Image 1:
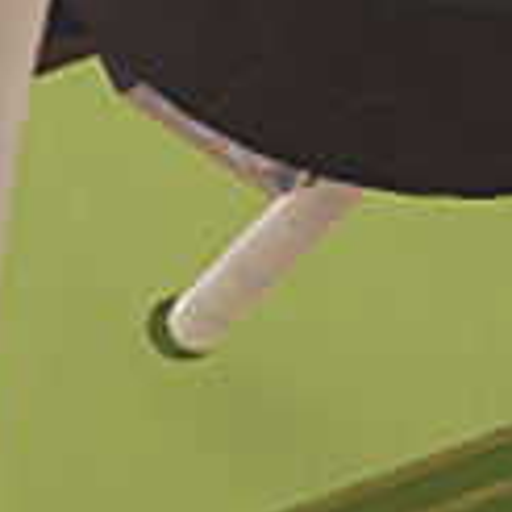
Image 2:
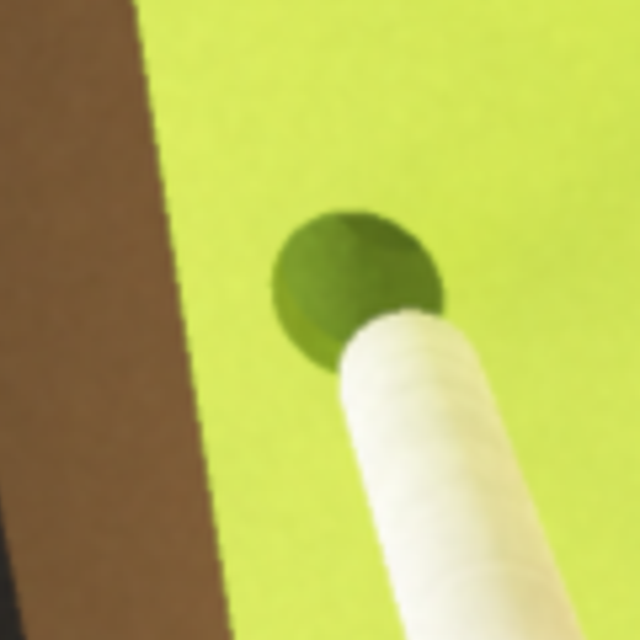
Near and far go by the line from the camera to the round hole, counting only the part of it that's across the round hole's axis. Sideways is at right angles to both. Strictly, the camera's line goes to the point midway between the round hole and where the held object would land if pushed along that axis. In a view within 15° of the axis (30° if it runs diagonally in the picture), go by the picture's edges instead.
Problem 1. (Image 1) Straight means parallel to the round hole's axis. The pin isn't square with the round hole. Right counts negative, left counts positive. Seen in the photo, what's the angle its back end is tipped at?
-8°
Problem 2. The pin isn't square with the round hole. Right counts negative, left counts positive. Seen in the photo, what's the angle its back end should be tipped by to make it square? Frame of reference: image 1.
8°
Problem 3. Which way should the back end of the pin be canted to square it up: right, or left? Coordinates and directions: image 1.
It should be canted left.
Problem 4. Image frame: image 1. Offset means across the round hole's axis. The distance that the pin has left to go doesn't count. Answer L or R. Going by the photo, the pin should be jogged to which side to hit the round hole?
L
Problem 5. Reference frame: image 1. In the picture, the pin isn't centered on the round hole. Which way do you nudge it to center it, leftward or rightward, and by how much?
Leftward, 1.4 mm
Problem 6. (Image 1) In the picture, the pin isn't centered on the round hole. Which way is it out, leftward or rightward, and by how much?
Rightward, 1.4 mm
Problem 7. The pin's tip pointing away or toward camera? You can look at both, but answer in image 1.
away
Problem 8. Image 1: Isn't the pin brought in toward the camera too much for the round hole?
Yes
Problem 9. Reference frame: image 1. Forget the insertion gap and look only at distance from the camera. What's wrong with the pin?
Too close to the camera.
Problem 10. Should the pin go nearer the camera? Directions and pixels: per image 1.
No
